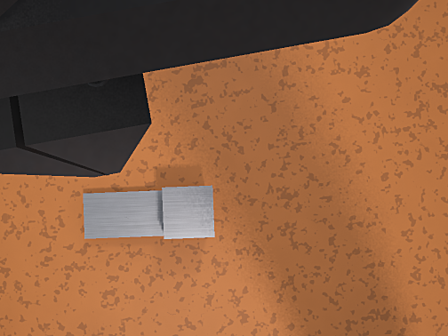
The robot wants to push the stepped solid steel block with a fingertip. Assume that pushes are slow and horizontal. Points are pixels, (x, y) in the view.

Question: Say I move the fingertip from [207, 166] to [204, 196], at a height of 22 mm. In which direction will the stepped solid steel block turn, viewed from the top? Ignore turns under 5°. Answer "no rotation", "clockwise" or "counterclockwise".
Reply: clockwise

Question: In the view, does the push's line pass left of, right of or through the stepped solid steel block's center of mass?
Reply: Right of it

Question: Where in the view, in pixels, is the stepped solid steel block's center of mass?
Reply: [166, 212]

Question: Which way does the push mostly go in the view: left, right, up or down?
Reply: down
